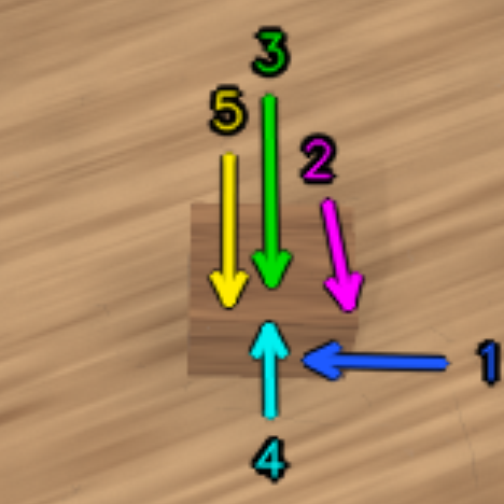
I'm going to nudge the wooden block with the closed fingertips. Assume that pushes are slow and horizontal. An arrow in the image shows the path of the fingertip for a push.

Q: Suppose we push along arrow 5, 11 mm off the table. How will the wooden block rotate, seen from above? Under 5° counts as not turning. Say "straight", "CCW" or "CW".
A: CCW
